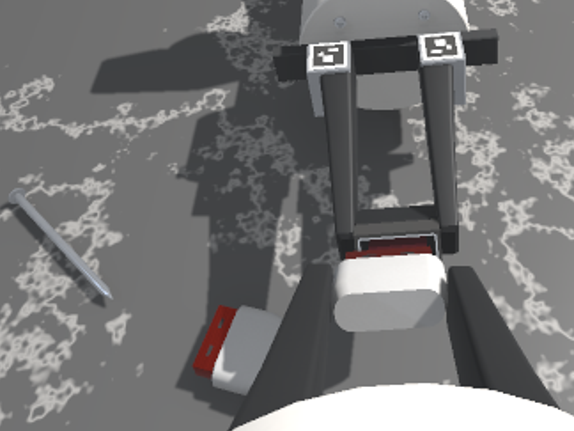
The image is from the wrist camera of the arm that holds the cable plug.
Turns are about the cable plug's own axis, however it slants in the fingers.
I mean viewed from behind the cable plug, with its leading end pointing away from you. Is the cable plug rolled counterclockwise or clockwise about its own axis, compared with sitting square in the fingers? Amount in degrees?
6.1° counterclockwise
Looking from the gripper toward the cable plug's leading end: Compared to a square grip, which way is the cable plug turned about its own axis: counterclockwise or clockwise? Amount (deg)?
6.1° counterclockwise
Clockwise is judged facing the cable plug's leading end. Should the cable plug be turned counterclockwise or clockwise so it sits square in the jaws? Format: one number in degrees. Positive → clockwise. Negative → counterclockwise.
-6.1
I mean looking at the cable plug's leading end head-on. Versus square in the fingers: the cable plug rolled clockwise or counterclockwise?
Clockwise
